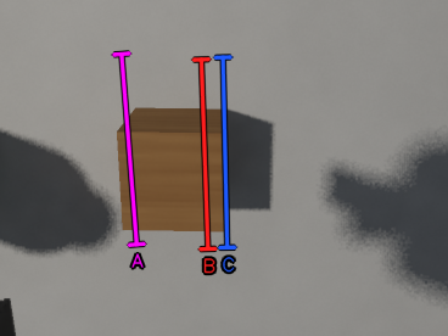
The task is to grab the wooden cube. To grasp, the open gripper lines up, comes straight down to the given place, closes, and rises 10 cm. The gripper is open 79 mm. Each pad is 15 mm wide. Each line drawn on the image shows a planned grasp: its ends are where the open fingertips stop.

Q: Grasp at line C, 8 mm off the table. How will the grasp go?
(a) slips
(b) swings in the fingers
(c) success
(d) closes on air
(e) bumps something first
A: c
